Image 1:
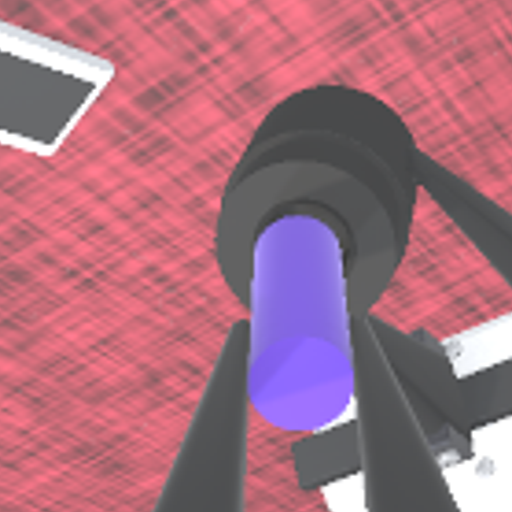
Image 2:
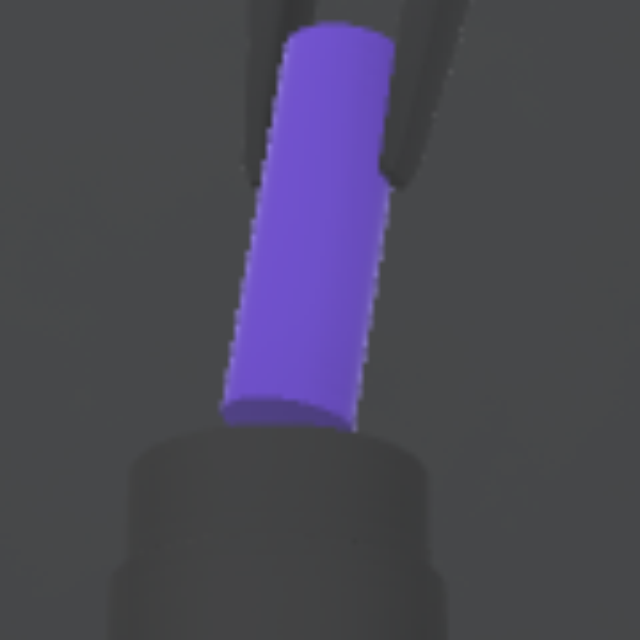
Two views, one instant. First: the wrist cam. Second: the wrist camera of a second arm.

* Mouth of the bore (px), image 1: (304, 248)
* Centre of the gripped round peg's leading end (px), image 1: (297, 256)
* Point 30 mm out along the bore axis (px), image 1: (274, 329)
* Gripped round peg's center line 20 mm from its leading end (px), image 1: (299, 310)
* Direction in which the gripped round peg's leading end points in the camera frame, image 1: [-0.04, -0.37, 0.93]
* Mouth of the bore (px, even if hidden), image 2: (278, 483)
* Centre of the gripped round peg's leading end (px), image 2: (287, 422)
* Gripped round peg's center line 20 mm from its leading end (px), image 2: (316, 244)
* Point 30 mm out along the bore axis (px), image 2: (281, 219)
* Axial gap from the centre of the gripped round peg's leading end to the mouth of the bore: 7.4 mm
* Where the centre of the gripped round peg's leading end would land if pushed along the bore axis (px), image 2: (286, 489)
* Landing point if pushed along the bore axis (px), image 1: (304, 238)
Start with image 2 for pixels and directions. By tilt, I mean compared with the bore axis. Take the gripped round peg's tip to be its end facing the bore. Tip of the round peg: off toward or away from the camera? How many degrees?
Away, 4°
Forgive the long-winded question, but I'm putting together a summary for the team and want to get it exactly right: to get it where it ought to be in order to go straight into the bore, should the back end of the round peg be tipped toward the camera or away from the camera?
Away
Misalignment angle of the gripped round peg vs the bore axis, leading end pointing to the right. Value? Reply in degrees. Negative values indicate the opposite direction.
-8
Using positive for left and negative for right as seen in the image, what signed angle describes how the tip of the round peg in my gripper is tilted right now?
8°
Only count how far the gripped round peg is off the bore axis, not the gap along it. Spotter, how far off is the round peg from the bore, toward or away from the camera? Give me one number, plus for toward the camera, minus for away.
-1.5 mm
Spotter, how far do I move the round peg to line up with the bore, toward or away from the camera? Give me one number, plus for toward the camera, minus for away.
+1.5 mm
